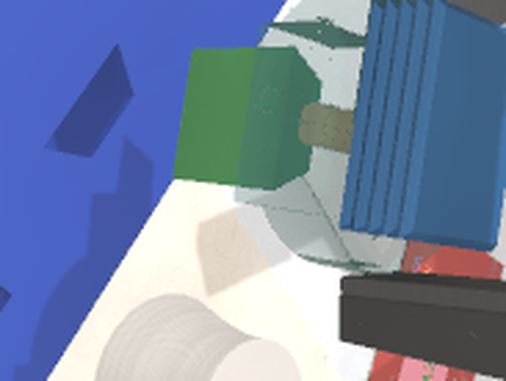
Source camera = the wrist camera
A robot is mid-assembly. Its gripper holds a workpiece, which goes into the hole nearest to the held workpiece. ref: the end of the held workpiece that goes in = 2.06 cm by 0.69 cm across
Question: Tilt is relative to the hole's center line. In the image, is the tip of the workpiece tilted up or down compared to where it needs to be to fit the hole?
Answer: up
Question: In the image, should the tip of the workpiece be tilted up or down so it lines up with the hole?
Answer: down
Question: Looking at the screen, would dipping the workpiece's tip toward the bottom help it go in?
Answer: Yes
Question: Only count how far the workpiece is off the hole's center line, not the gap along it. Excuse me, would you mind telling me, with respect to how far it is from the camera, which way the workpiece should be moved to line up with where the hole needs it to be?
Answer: Nearer the camera
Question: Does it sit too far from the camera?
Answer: Yes.
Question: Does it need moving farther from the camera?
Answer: No.
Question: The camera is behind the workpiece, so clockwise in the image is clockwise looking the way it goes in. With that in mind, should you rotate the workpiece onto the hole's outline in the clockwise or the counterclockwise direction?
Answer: Rotate it in the clockwise direction.
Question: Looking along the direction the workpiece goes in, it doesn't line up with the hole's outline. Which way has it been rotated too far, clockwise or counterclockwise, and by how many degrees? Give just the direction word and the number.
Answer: counterclockwise 30
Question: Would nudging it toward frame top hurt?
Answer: No
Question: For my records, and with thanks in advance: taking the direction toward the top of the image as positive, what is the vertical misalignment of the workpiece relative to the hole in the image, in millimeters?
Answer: -1.5 mm
